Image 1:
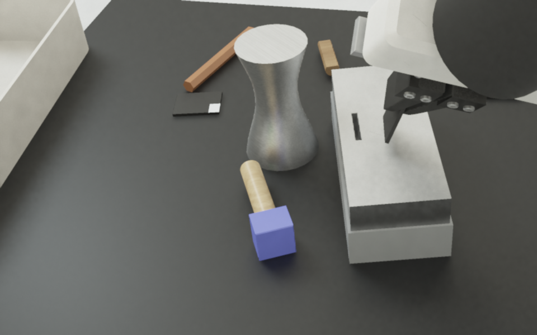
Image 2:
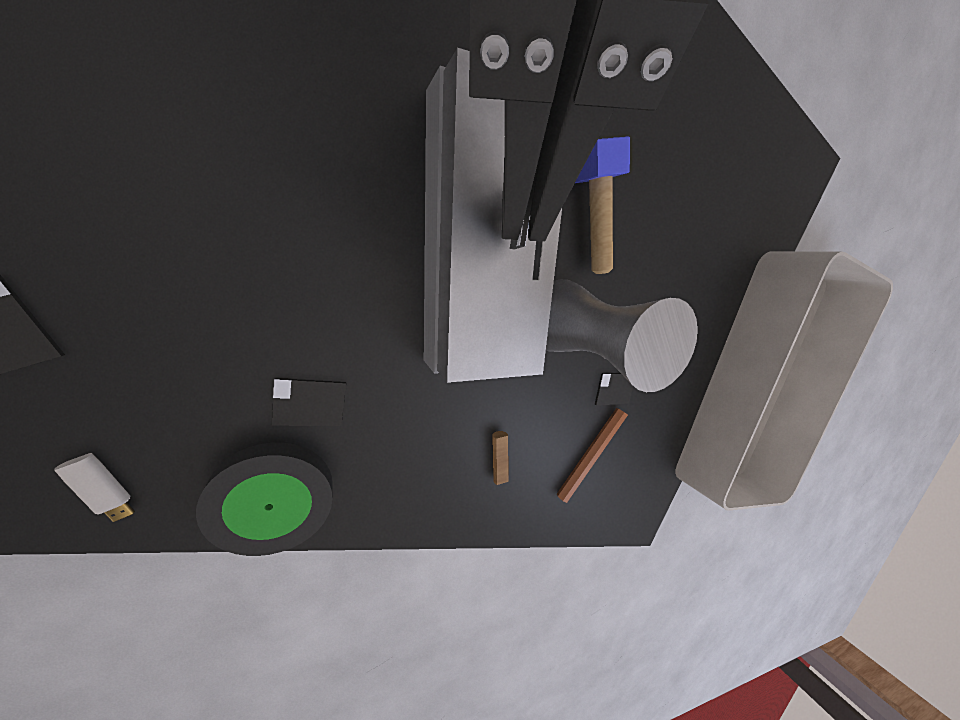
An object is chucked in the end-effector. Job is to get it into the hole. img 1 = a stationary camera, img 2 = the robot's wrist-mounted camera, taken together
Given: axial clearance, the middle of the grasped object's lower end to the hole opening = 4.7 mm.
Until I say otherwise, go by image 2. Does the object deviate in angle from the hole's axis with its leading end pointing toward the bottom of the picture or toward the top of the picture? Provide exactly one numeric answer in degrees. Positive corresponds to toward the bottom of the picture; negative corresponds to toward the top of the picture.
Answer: 3
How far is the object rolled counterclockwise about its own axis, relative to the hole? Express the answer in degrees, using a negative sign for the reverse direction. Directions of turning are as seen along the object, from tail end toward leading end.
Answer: -5
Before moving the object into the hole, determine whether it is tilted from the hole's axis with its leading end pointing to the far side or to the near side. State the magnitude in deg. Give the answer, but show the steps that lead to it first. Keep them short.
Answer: Leading end at [516, 218]
30 mm back along its center line: [527, 207]
If it were straight, that would be at [559, 210]
The difference has a component of 28.4 px to the near side
At about 2.64 px/mm, that's 28.4 / 2.64 = 10.8 mm
Its tail end leans asin(10.8 / 30) = 21° that way, so its leading end points to the far side
Answer: far side, 21 deg
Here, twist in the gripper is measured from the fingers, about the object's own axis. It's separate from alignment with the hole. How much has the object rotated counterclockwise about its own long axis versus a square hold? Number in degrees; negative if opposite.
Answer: -5
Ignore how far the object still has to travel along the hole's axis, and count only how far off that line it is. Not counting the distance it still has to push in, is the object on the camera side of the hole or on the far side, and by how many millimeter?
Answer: On the camera side, 13.0 mm.
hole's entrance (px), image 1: [356, 126]
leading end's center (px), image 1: [385, 130]
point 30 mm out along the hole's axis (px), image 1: [354, 81]
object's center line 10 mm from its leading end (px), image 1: [392, 115]
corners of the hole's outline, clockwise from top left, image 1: [351, 113], [356, 112], [361, 139], [355, 140]
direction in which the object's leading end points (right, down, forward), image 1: [-0.27, 0.73, 0.63]
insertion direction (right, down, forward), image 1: [0.10, 0.76, 0.64]
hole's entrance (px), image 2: [538, 251]
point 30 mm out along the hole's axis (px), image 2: [581, 251]
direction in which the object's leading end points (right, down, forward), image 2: [-0.02, -0.28, 0.96]
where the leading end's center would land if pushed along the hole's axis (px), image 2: [511, 219]
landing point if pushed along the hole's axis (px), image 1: [385, 136]
